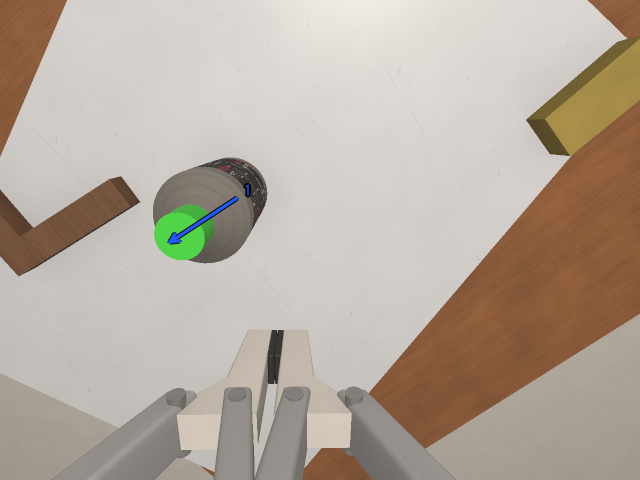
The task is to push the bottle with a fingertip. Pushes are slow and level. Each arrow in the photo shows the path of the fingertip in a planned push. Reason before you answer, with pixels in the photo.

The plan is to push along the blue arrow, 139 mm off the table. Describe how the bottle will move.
Center of mass: (217, 205)
Path: (236, 198) to (170, 241)
The push is 139 mm up, and the edge of the base is 33 mm past the center of mass.
Tipping takes table friction over about 0.2, and most tables have more.
Answer: It starts to tip over.
